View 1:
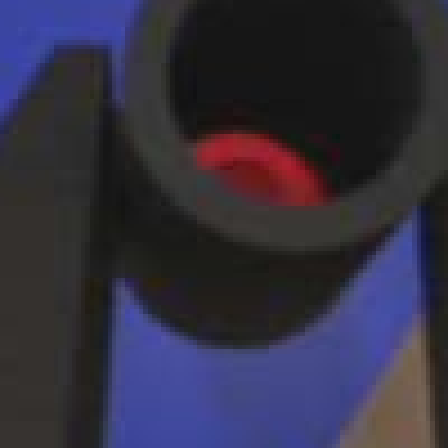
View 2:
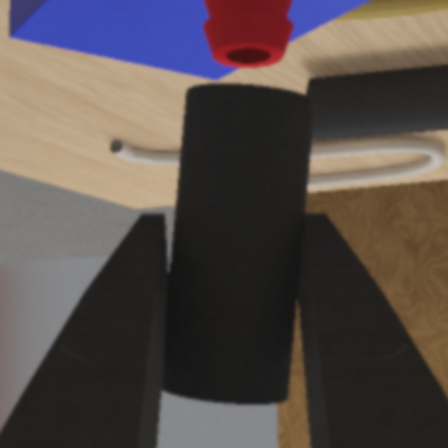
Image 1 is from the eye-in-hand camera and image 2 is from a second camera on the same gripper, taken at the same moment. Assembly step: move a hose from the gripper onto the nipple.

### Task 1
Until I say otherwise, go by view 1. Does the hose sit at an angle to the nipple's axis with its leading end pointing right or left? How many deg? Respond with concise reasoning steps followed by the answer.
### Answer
Leading end at [235, 225]
30 mm back along its center line: [273, 133]
If it were straight, that would be at [227, 199]
The difference has a component of 45.8 px right
At about 16.65 px/mm, that's 45.8 / 16.65 = 2.8 mm
Its tail end leans asin(2.8 / 30) = 5° that way, so its leading end points left
Answer: left, 5°

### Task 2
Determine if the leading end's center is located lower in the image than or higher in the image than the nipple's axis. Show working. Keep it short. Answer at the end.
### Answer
Leading end at [235, 225], nipple at [241, 201]
Gap along the axis ≈ 6.8 mm
Pushed straight on, it lands at [237, 229]
Its miss has a component of 27.9 px down in the image
Scale that way ≈ 12.75 px/mm
Offset = 27.9 / 12.75 = 2.2 mm
Answer: lower

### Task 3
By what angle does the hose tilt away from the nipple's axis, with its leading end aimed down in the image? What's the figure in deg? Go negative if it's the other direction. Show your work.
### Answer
Leading end at [235, 225]
30 mm back along its center line: [273, 133]
If it were straight, that would be at [227, 199]
The difference has a component of 66.8 px up in the image
At about 16.59 px/mm, that's 66.8 / 16.59 = 4.0 mm
Its tail end leans asin(4.0 / 30) = 8° that way, so its leading end points down in the image
Answer: +8
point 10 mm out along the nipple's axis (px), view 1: [239, 193]
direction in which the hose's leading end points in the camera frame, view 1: [-0.09, 0.23, 0.97]
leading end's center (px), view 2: [250, 95]
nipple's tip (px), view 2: [248, 56]
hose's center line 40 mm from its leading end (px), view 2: [225, 370]
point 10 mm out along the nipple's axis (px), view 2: [248, 121]
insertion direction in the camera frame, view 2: [0.00, -0.99, 0.13]
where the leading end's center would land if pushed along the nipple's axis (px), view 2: [250, 50]
